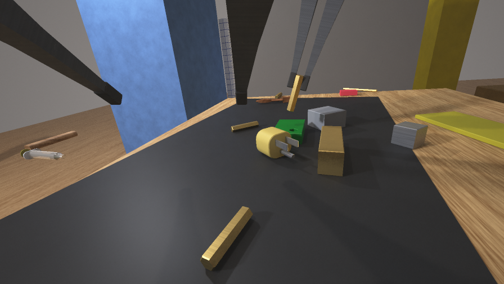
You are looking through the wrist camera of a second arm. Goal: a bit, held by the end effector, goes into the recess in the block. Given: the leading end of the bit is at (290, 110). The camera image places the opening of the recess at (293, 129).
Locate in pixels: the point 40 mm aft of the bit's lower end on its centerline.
(299, 77)
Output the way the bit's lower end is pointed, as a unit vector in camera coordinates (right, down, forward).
[-0.17, 0.87, 0.45]
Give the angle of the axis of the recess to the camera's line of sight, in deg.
71°
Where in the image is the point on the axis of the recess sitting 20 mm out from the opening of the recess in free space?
(293, 113)
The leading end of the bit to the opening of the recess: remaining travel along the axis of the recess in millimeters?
21 mm
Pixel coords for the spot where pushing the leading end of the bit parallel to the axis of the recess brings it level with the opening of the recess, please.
(290, 126)
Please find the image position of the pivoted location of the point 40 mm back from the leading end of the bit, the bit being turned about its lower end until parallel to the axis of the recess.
(289, 76)
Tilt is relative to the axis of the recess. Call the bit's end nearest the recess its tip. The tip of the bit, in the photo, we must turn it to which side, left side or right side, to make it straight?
right
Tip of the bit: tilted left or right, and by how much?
Left by 16°
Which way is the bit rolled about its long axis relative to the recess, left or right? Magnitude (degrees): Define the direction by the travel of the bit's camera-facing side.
Can't tell exactly from this view: probably between 10° left and 47° right. I'd look again from closer, or from another side.
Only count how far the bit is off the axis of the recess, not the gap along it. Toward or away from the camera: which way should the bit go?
Toward the camera
